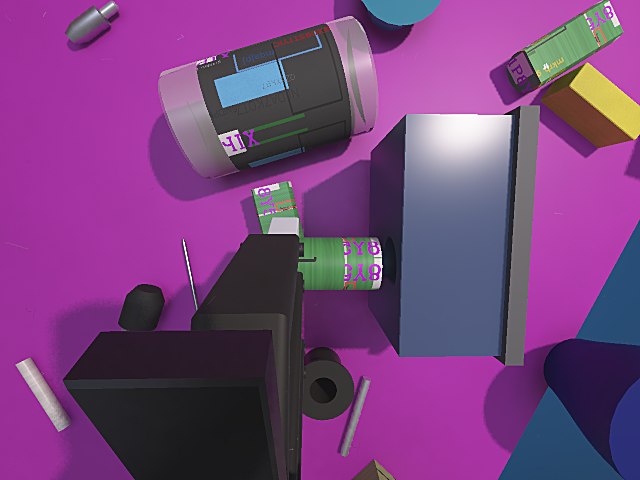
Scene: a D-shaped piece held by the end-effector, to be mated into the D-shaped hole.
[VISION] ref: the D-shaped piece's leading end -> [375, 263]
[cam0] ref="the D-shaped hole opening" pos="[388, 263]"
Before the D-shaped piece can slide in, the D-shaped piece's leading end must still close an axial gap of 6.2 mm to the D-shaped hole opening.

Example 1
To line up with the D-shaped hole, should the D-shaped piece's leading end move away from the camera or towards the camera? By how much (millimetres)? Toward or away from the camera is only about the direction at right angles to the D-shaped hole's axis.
0 mm
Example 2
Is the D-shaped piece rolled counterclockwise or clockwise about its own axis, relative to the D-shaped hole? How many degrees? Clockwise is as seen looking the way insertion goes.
26 deg clockwise
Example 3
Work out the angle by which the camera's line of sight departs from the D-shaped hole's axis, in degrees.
75
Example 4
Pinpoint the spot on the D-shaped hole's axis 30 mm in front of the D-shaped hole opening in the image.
[327, 264]
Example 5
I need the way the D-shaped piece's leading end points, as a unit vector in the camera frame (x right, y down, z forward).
[1.00, 0.00, 0.03]
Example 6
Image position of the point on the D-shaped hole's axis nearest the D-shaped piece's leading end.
[375, 263]
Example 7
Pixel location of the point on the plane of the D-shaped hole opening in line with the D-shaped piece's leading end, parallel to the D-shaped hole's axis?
[388, 263]
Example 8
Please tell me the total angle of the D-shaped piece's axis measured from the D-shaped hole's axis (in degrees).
0
